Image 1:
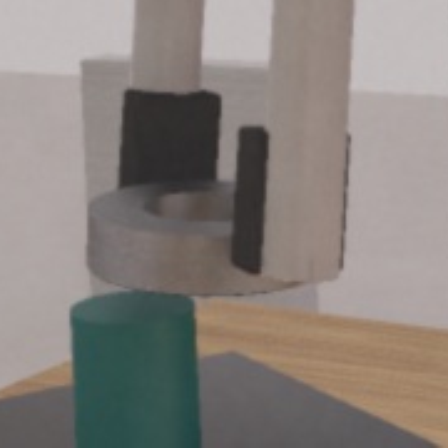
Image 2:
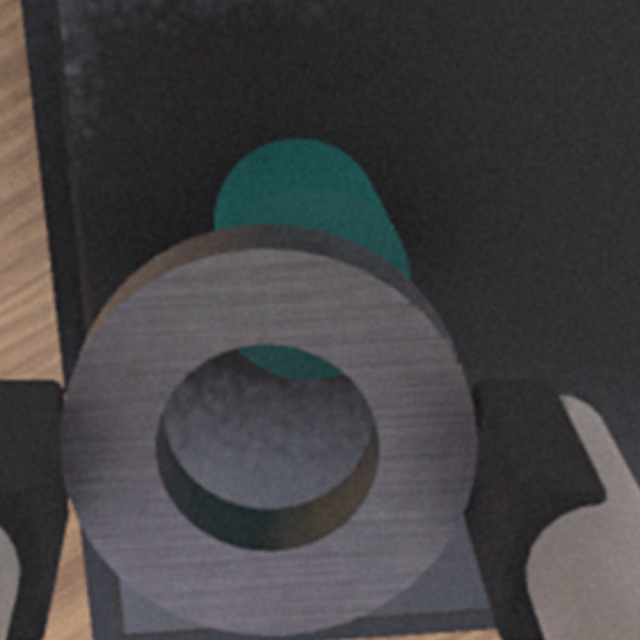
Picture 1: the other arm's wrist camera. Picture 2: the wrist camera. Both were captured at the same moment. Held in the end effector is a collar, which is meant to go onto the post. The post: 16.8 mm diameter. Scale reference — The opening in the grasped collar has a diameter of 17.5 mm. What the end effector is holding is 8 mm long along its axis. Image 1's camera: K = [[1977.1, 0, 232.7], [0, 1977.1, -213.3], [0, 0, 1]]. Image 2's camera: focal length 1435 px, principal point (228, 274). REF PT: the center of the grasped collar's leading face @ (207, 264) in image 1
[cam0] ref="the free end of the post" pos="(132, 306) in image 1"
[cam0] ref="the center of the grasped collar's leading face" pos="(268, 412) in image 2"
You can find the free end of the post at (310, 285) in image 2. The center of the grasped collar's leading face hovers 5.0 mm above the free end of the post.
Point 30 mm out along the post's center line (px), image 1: (122, 81)
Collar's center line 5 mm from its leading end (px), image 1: (207, 227)
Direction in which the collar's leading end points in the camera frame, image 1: [-0.01, 1.00, 0.02]
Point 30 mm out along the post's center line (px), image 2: (336, 403)
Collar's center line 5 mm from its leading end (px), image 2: (267, 436)
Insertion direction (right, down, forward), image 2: [0.00, -0.25, 0.97]
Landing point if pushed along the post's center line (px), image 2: (266, 392)
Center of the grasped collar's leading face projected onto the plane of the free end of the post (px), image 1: (209, 301)

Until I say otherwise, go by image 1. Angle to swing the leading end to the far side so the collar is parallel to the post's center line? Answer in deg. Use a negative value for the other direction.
-1

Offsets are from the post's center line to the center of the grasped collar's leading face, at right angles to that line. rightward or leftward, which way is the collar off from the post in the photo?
rightward

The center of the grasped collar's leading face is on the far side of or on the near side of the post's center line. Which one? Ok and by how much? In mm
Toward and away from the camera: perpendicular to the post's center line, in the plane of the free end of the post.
0 mm

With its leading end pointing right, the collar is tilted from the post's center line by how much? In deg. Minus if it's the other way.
-3

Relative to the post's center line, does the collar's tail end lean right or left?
Right

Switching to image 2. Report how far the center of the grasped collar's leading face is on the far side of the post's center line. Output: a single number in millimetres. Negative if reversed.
9
